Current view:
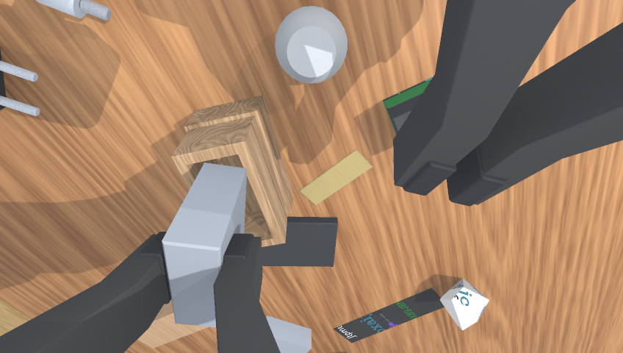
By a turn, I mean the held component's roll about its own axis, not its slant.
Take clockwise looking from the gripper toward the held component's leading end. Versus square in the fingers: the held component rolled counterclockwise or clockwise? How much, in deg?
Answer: 8 degrees clockwise

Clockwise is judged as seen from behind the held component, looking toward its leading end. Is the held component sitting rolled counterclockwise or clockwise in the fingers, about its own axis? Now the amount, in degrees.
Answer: 8 degrees clockwise

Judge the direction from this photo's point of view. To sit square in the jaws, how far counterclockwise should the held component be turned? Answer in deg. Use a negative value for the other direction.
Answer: 8

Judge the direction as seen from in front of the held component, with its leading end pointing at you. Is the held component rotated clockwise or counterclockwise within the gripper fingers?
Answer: Counterclockwise
